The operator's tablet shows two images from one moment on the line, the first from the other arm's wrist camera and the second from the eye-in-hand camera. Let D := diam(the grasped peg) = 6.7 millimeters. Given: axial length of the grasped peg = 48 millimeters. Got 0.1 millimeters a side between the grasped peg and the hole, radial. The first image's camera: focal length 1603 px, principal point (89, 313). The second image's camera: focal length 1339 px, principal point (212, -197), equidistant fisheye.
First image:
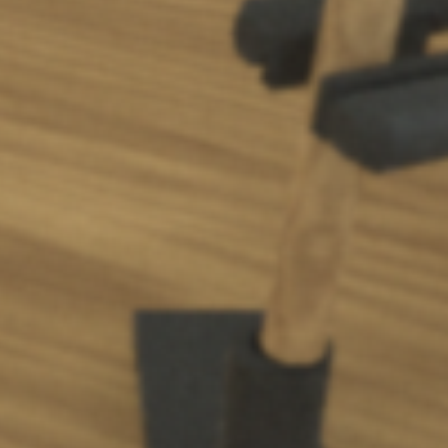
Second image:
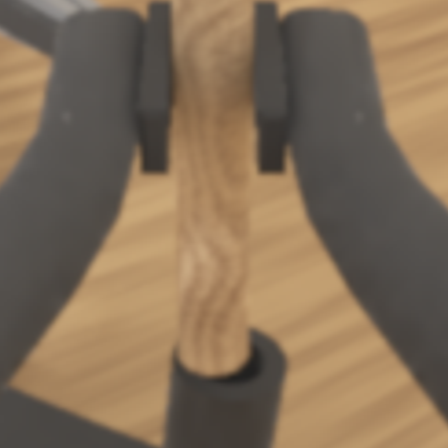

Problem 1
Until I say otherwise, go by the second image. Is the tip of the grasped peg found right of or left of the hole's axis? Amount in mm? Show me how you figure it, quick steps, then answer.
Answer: Tip at (212, 351), hole at (230, 360)
Gap along the axis ≈ 1.3 mm
Pushed straight in, it lands at (211, 360)
Its miss has a component of 18.2 px left
Scale that way ≈ 10.36 px/mm
Offset = 18.2 / 10.36 = 1.8 mm
Answer: Left, 1.8 mm
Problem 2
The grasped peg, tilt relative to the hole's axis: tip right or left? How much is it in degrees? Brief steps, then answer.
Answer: Tip at (212, 351)
30 mm back along its center line: (212, 94)
If it were straight, that would be at (246, 94)
The difference has a component of 33.1 px left
At about 11.87 px/mm, that's 33.1 / 11.87 = 2.8 mm
Its top leans asin(2.8 / 30) = 5° that way, so its tip points right
Answer: Right, 5°
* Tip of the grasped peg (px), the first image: (293, 343)
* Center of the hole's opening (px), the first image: (281, 344)
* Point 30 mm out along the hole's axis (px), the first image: (313, 91)
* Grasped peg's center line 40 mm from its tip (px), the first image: (364, 5)
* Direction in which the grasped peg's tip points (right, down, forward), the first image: [-0.08, 0.77, 0.63]
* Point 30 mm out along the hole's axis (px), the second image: (265, 107)
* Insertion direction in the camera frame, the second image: [-0.09, 0.94, 0.33]
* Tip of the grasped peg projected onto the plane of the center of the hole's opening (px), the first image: (291, 352)
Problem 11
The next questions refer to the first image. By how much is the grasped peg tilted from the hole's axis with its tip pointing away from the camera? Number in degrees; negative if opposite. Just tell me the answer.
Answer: 4
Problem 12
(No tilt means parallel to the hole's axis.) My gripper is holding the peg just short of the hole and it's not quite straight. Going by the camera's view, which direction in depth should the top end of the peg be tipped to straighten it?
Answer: Away from the camera
